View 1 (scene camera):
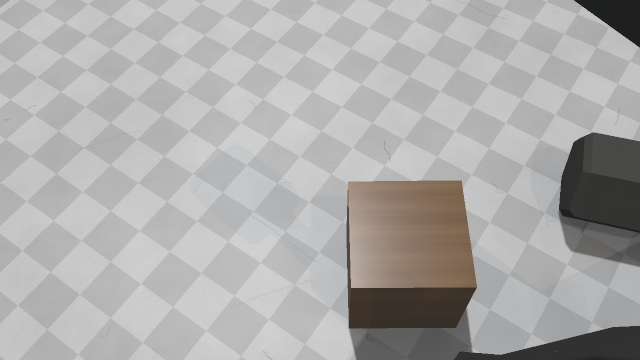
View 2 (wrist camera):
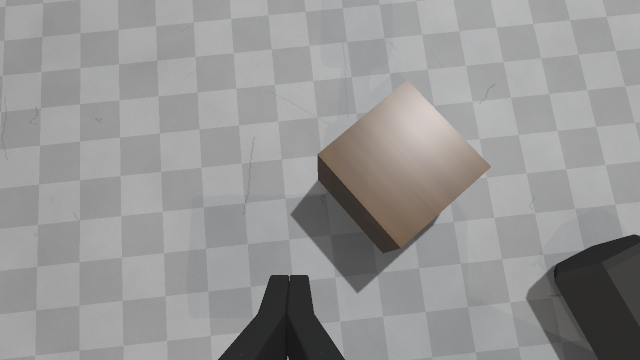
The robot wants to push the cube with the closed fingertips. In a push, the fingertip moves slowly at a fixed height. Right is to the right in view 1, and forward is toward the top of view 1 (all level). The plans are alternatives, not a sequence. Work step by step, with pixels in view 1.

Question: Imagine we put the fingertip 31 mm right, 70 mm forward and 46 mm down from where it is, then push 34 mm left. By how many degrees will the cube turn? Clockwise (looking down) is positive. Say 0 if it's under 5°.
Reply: Center of mass: (403, 256)
Path: (495, 251) to (422, 252)
Looking along the push, its line passes 1 mm right of the center of mass.
That leaves almost no lever to turn it.
Answer: 0

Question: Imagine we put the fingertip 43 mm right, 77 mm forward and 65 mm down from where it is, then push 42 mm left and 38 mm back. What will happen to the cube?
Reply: Center of mass: (403, 256)
Path: (510, 255) to (431, 331)
Looking along the push, its line passes 31 mm left of the center of mass.
Pushing on the left turns it clockwise.
Answer: It slides, and turns clockwise by about 30° (seen from above).

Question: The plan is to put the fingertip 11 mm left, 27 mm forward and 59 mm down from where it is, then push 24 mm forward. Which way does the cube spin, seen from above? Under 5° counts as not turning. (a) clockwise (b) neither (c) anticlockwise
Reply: Center of mass: (403, 256)
Path: (408, 353) to (404, 301)
The line of the push goes through the center of mass.
That leaves almost no lever to turn it.
Answer: b
